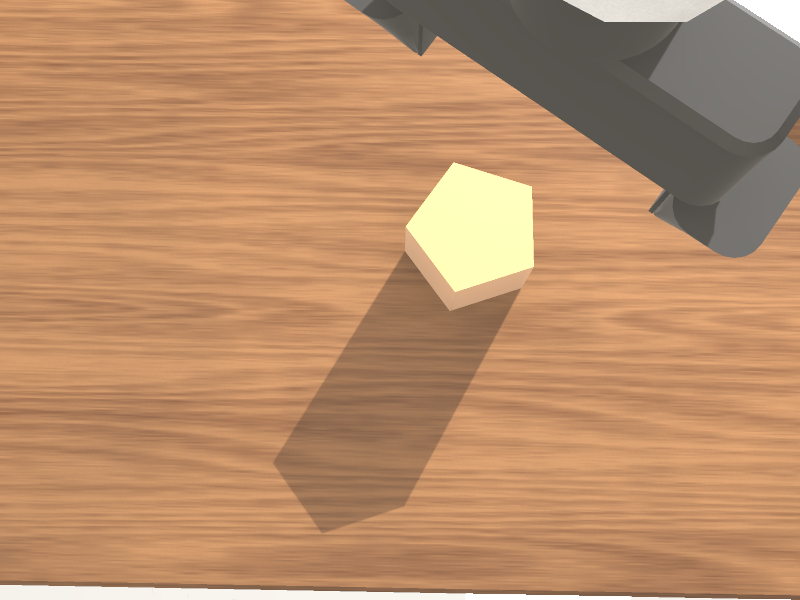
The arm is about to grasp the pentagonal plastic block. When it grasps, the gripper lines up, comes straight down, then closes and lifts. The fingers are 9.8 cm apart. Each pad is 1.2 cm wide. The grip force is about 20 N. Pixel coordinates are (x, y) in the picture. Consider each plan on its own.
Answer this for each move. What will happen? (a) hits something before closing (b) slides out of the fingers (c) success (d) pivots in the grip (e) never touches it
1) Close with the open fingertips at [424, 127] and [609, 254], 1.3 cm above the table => b
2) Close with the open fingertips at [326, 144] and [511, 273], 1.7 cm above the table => a
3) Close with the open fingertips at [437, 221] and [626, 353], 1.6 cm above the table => a
